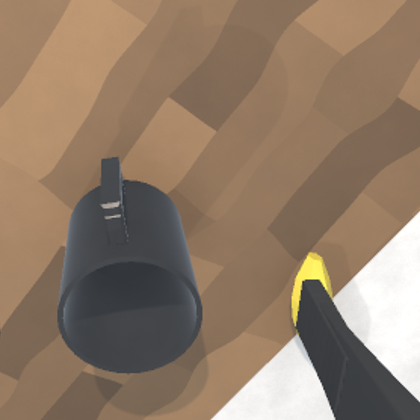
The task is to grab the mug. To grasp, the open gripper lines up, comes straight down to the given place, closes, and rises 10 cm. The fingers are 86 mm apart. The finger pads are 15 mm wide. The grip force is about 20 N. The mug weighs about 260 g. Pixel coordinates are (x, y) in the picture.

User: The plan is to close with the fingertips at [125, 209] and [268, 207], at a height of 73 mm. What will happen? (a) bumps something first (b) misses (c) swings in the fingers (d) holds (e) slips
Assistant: a
